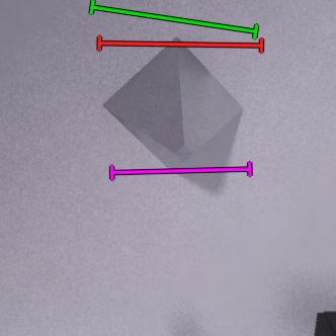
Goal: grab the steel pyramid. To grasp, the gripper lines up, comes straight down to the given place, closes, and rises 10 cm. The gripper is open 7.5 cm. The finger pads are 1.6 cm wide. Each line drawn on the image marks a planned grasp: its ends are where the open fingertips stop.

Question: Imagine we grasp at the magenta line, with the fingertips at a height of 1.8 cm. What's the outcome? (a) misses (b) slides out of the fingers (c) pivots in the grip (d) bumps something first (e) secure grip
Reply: b
